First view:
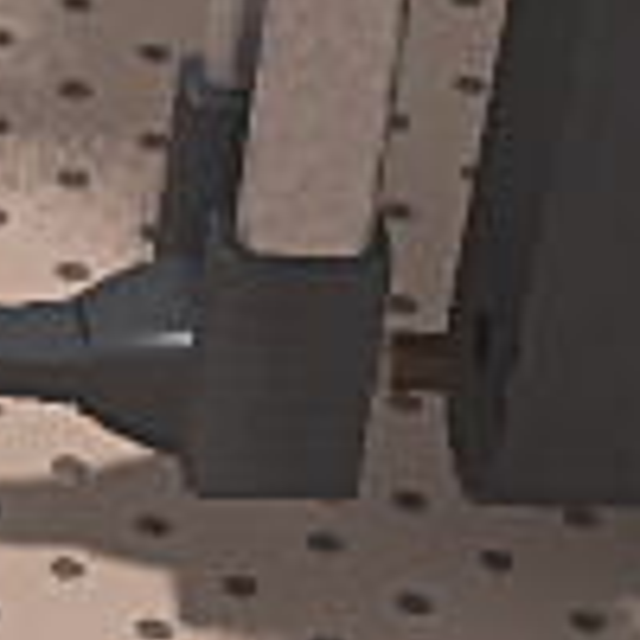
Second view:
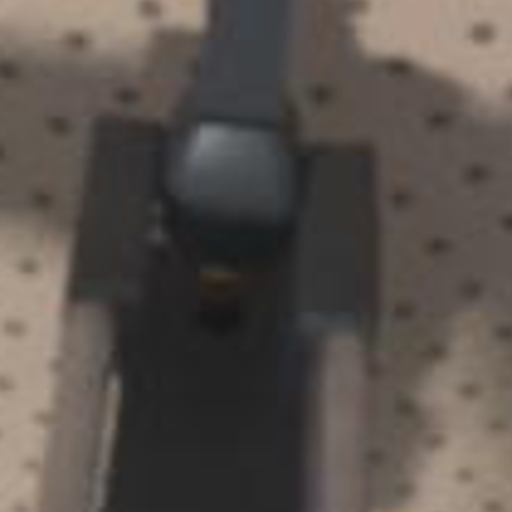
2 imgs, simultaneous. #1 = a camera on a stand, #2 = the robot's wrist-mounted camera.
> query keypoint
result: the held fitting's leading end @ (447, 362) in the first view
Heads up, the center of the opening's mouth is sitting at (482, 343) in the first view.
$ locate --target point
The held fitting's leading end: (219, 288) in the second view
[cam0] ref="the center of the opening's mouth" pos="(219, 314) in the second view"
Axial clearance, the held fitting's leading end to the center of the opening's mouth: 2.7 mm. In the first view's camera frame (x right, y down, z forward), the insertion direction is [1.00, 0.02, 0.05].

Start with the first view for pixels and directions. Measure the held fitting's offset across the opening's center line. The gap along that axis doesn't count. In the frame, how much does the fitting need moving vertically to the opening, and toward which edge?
1.6 mm, toward the top edge
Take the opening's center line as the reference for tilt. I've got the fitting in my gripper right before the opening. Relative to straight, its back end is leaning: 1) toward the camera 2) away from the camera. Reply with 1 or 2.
1
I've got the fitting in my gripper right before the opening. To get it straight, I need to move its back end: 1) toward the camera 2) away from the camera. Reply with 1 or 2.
2
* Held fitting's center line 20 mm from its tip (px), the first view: (205, 356)
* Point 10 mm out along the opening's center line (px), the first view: (360, 340)
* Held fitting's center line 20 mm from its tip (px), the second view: (231, 172)
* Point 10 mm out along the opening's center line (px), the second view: (227, 259)
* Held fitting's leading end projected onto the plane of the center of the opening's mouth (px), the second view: (217, 302)
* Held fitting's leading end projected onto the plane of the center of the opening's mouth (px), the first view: (479, 363)
